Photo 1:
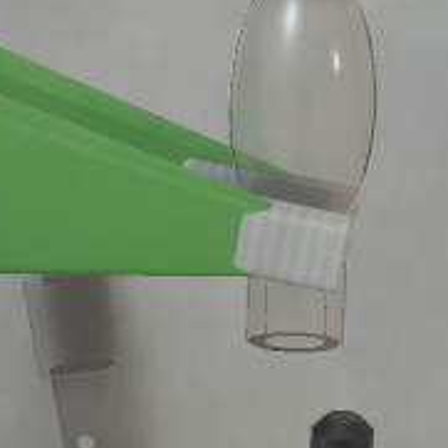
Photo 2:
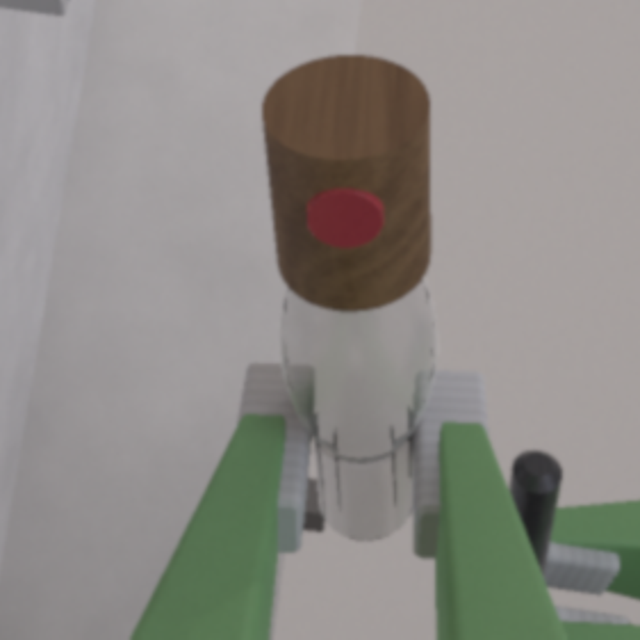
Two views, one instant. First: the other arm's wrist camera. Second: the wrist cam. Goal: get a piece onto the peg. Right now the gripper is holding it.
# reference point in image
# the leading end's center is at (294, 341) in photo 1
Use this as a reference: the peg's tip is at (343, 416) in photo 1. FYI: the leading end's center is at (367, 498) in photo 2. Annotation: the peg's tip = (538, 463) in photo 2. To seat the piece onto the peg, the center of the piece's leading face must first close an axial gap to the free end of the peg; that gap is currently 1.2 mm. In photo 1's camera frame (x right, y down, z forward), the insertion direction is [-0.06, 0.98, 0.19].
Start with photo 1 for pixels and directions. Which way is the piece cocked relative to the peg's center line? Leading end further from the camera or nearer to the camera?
nearer

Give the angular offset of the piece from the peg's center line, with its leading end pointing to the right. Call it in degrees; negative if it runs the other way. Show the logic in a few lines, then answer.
Leading end at (294, 341)
30 mm back along its center line: (303, 73)
If it were straight, that would be at (308, 74)
The difference has a component of 5.4 px to the left
At about 9.13 px/mm, that's 5.4 / 9.13 = 0.6 mm
Its rear end leans asin(0.6 / 30) = 1° that way, so its leading end points to the right
Answer: 1

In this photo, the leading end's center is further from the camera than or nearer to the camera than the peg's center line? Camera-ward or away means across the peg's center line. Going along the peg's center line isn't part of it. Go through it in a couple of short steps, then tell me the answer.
Photo 1: leading end at (294, 341), peg at (343, 416)
Photo 2: leading end at (367, 498), peg at (538, 463)
Let g be the gap along the axis, d the offset away from photo 1's camera, and s the offset to the right in photo 1
s ≈ -5.5 mm
In photo 1 it looks 7.9 mm out along the axis: 0.95 g + 0.32 d + 0.01 s = 7.9
In photo 2 it looks -18.8 mm across the axis (right is positive): -0.96 d - 0.27 s = -18.8
Solving: g = 1.3 mm, d = 21.1 mm
Answer: further
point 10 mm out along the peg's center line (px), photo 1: (349, 316)
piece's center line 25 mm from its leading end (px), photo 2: (359, 354)
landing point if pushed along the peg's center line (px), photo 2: (366, 505)
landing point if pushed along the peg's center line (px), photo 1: (294, 352)

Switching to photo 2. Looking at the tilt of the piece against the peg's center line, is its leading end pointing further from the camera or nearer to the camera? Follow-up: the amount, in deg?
2° further

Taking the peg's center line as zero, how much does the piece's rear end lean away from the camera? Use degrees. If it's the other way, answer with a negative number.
-2
